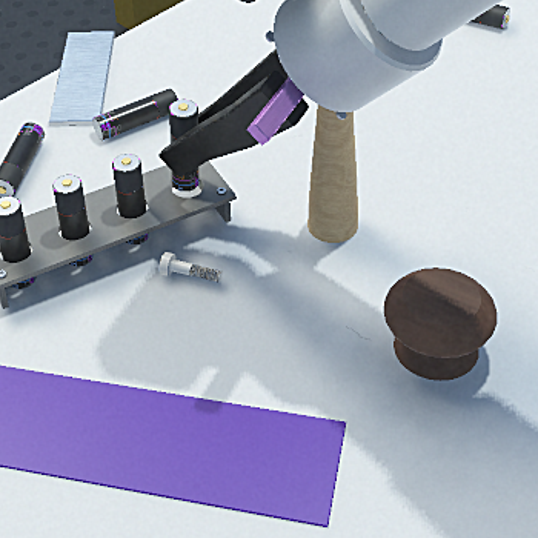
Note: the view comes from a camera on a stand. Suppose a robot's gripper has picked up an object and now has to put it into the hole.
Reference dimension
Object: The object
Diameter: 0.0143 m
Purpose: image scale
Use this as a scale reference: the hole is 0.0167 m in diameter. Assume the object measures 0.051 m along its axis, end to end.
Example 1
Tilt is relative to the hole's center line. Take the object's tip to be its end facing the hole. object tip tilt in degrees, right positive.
-2
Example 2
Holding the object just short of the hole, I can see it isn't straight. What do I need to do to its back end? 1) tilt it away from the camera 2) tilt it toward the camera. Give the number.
1
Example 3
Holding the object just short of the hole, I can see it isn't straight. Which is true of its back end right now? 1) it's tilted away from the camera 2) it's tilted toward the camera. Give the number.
2
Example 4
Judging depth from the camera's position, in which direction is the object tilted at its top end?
Toward the camera's position
